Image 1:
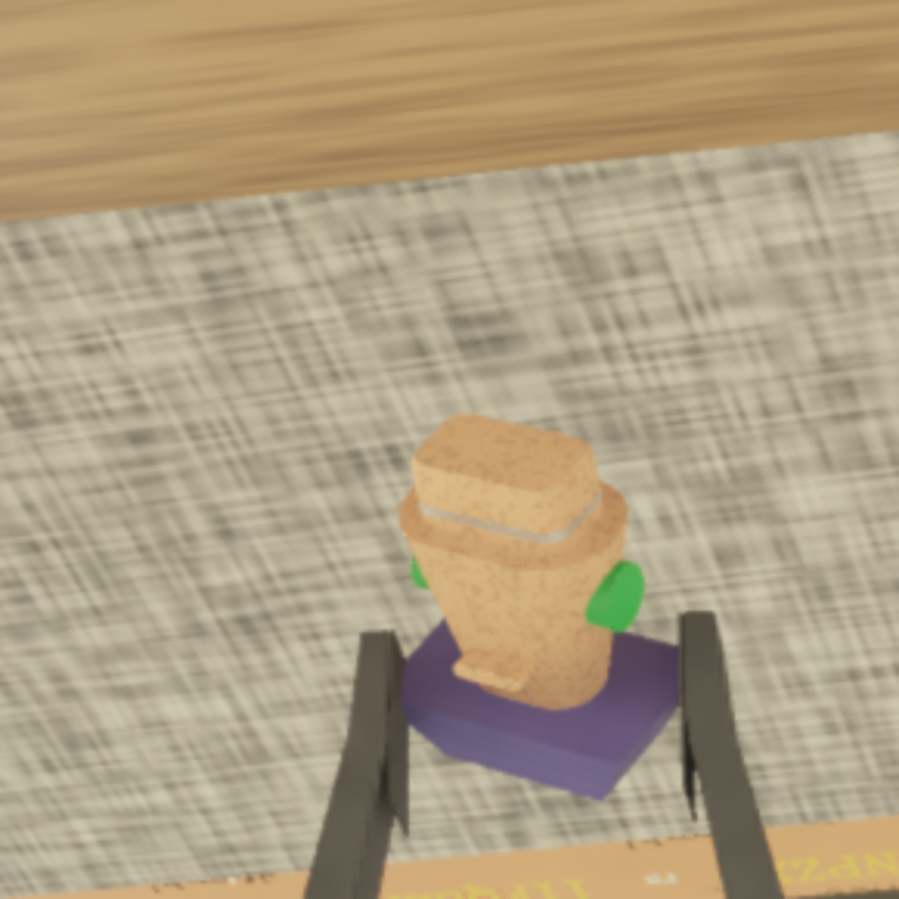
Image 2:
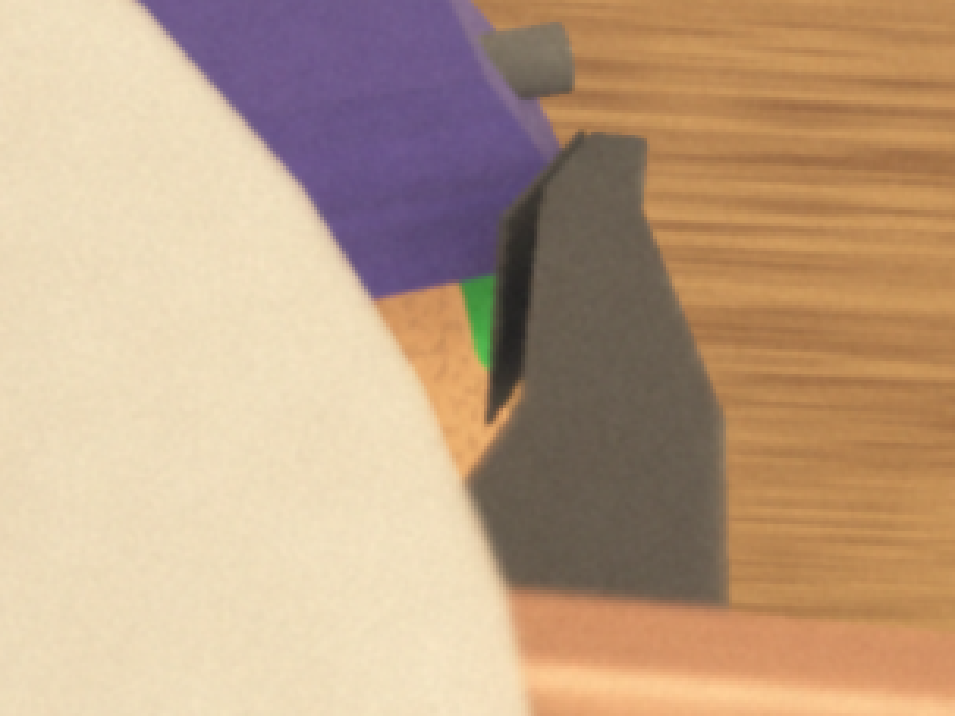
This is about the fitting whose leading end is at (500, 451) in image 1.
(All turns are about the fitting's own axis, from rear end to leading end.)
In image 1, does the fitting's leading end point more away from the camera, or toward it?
Toward
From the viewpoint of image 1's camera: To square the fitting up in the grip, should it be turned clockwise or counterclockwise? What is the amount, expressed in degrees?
27° counterclockwise
